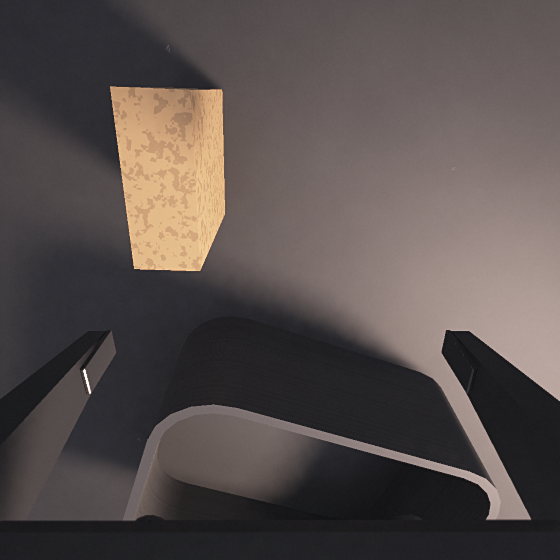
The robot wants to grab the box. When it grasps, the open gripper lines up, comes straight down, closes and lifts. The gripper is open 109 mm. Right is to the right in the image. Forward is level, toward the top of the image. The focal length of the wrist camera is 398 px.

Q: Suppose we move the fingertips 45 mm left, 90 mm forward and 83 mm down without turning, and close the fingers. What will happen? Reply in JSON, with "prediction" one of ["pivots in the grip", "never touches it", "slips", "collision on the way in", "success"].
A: {"prediction": "never touches it"}
